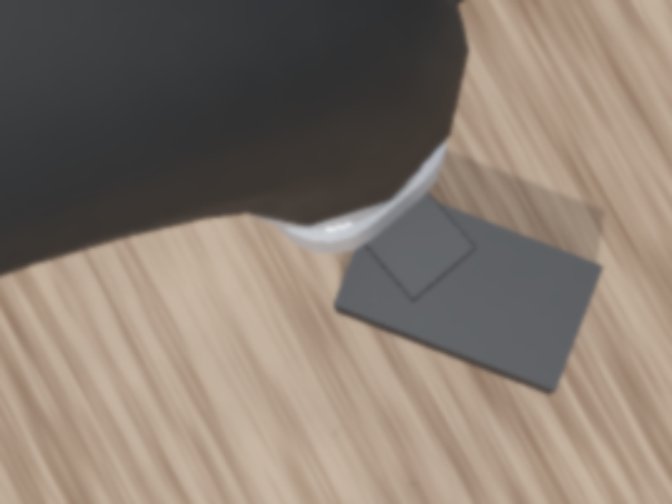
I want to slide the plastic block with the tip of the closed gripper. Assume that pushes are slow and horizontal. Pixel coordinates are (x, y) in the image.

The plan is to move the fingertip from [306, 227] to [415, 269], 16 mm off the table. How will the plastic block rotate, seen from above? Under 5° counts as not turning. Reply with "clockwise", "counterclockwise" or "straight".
straight
